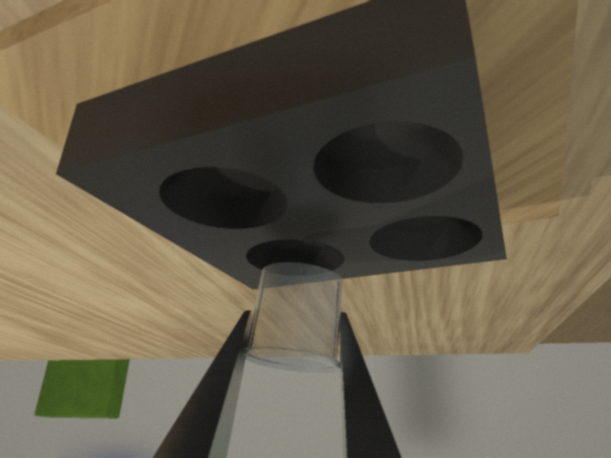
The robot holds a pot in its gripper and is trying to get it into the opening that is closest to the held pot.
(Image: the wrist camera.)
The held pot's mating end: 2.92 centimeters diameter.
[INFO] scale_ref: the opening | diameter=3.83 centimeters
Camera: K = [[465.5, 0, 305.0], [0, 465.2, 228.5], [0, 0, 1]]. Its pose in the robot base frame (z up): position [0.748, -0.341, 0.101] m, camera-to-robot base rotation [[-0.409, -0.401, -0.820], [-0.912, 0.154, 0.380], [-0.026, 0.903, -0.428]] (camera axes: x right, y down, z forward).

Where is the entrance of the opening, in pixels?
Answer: (295, 259)

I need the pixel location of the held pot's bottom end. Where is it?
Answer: (302, 277)

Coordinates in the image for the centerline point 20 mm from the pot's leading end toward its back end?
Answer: (294, 332)

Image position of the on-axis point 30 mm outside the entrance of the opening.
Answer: (292, 336)

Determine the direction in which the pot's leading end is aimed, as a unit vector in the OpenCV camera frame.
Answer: [0.13, -0.90, 0.42]

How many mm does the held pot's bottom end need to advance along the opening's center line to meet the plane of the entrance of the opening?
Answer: 10.7 mm

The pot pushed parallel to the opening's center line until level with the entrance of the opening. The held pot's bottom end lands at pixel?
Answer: (303, 250)

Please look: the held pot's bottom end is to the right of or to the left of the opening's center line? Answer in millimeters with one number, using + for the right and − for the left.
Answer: 2.9

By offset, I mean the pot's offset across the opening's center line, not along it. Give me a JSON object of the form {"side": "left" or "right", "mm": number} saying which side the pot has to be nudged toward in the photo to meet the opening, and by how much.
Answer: {"side": "left", "mm": 2.9}

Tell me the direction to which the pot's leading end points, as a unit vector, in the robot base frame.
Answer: [-0.04, -0.09, -0.99]

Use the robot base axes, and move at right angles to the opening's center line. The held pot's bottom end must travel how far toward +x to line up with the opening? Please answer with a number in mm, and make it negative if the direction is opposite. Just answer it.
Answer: -7.1

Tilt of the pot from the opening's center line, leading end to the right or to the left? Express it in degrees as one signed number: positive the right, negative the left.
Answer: 6

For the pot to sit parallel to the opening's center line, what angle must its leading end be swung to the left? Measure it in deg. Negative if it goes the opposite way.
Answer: 6

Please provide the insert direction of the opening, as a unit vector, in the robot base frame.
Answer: [0.00, 0.00, -1.00]

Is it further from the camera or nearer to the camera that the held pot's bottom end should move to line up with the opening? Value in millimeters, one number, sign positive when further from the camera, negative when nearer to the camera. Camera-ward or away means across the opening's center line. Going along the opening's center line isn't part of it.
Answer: 9.3

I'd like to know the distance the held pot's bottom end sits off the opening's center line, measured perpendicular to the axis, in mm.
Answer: 9.7

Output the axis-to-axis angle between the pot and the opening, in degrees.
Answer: 6
